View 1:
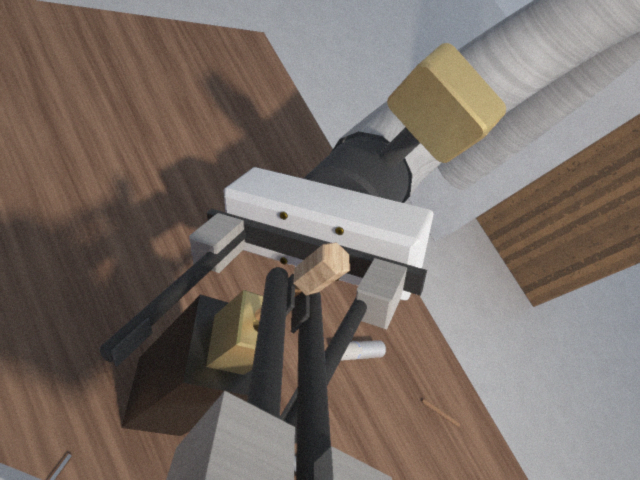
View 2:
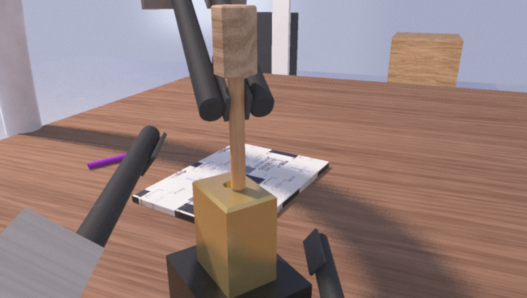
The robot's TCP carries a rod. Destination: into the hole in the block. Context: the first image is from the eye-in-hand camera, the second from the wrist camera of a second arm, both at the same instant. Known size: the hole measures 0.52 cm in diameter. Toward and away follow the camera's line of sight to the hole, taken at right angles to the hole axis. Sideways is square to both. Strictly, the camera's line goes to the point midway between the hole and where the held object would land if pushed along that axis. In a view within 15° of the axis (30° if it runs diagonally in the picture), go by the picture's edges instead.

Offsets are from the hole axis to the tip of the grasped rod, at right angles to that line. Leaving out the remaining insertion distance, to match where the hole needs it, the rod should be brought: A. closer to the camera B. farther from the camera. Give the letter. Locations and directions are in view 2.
B
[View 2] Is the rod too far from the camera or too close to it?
Too close to the camera, by 3.5 mm.
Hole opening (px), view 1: [259, 325]
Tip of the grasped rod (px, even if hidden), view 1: [259, 315]
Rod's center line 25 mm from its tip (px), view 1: [290, 292]
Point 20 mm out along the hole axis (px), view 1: [283, 307]
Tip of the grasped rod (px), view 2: [238, 188]
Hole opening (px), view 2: [231, 184]
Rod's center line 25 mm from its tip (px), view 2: [236, 112]
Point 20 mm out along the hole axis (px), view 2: [229, 125]
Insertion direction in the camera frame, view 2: [0.00, 0.93, 0.36]
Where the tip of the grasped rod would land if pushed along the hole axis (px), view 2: [238, 188]
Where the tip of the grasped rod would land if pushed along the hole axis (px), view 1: [259, 315]
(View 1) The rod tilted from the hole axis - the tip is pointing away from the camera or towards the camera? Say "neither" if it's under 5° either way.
neither
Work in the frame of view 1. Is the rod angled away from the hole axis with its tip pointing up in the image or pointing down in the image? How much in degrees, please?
0°
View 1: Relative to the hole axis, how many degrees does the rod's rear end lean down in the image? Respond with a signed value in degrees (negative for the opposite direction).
0
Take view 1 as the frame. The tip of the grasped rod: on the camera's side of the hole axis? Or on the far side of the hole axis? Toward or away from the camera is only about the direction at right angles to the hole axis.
Far side
